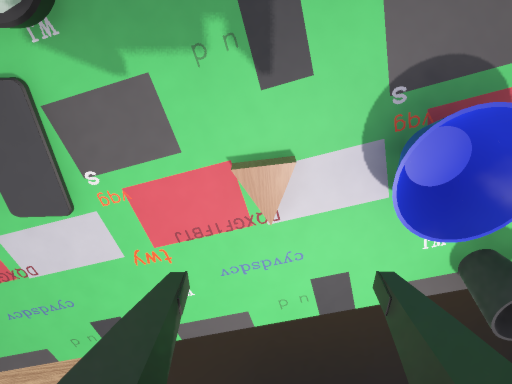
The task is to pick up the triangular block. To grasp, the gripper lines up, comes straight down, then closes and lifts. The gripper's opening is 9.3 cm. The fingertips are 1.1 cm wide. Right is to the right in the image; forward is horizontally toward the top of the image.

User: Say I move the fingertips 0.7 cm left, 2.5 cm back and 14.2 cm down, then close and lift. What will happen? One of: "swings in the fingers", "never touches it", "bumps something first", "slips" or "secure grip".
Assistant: never touches it

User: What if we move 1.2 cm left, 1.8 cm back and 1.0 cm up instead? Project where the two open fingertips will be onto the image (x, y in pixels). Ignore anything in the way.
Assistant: [165, 320] and [350, 320]

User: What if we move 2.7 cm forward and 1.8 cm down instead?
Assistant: [190, 213] and [372, 213]

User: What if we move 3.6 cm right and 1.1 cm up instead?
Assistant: [259, 296] and [459, 296]

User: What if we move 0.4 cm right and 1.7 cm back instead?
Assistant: [199, 302] and [376, 302]
